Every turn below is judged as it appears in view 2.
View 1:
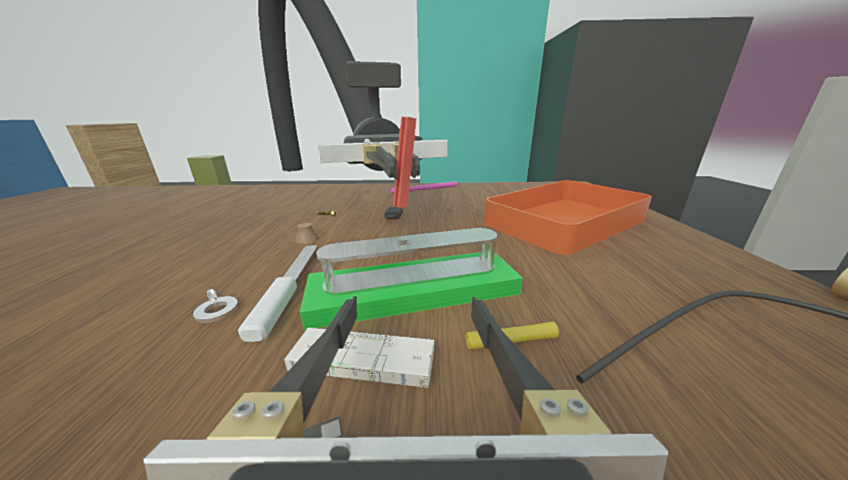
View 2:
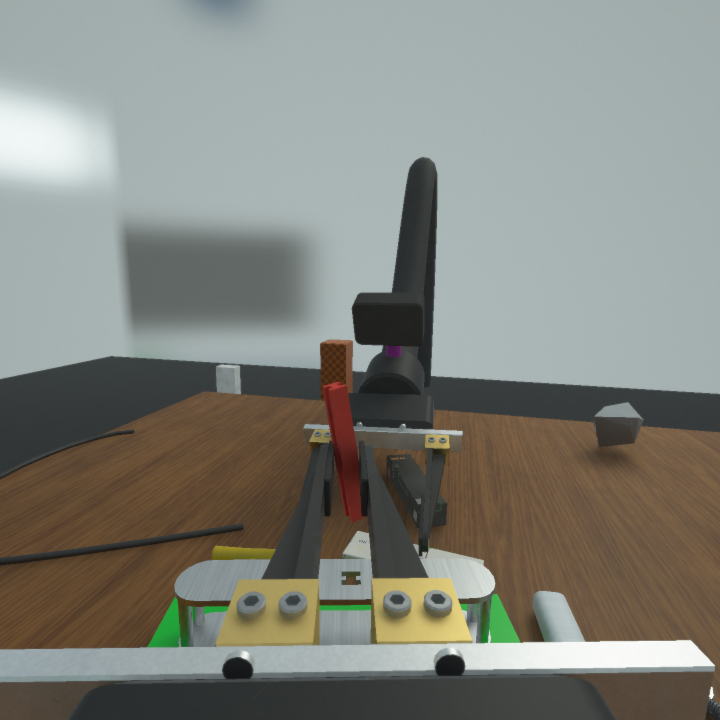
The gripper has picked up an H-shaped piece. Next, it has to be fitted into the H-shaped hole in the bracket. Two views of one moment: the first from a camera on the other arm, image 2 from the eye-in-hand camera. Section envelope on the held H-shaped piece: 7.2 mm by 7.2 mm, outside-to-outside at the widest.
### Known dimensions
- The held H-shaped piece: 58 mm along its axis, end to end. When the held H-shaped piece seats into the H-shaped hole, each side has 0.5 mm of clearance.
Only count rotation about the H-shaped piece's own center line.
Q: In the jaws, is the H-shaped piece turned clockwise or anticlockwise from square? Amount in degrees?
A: Anticlockwise, 28 deg
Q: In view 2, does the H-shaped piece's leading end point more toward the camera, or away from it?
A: Away
